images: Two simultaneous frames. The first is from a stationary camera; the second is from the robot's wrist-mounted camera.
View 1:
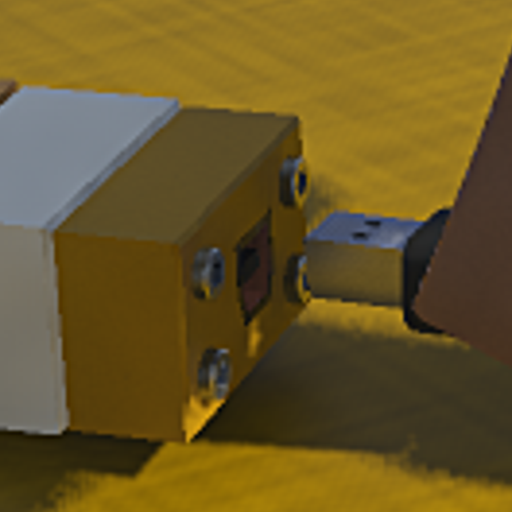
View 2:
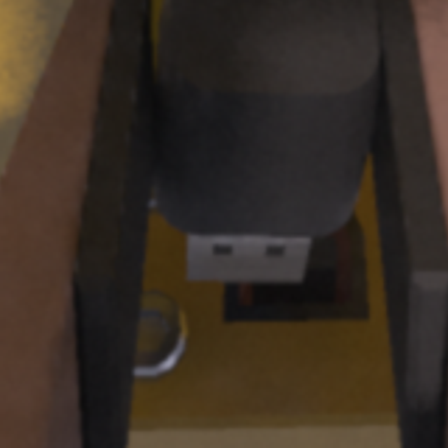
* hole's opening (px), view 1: (255, 270)
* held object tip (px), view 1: (319, 255)
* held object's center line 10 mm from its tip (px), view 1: (406, 266)
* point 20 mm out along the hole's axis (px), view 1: (435, 288)
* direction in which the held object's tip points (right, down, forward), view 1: [-0.91, -0.14, 0.39]
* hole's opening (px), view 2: (294, 248)
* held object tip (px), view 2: (244, 227)
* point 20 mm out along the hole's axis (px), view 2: (298, 126)
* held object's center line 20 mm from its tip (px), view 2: (262, 97)
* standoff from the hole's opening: 5.8 mm
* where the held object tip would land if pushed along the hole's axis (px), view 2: (245, 259)
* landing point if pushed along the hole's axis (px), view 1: (267, 250)
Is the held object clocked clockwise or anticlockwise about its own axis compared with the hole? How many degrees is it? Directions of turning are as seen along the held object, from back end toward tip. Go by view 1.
0°
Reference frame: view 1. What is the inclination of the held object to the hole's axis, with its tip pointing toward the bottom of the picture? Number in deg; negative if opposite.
-1
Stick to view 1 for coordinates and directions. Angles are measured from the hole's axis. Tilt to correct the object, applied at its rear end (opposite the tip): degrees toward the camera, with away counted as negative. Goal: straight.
-4°
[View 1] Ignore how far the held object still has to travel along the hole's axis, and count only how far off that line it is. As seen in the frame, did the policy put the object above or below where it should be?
Above
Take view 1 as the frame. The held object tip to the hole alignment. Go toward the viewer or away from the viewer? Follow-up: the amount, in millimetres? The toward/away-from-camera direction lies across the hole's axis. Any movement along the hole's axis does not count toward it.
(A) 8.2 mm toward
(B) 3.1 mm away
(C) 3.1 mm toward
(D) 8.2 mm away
C
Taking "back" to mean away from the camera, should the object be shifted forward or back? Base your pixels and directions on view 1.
forward
